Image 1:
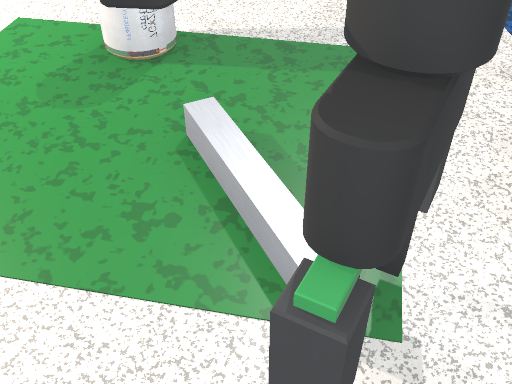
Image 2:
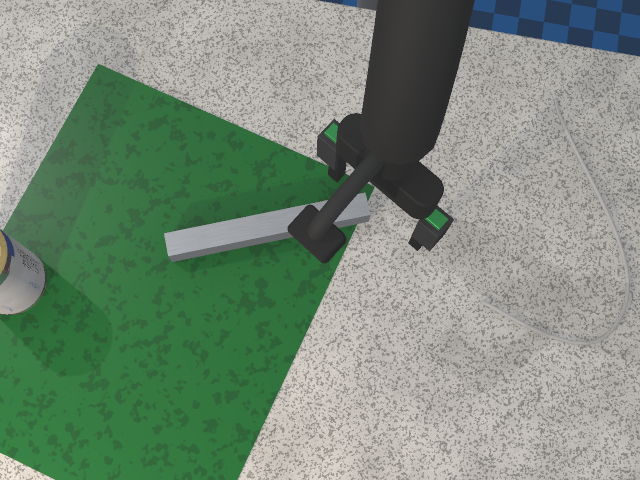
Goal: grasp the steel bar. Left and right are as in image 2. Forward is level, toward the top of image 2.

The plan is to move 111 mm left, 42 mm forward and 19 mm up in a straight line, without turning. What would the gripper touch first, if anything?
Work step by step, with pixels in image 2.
Path of the gripper's tip: (376, 208) to (262, 161)
Height above the table: 10 mm to 29 mm
After 48 mm, a finger hits the steel bar at (369, 216).
Answer: The steel bar
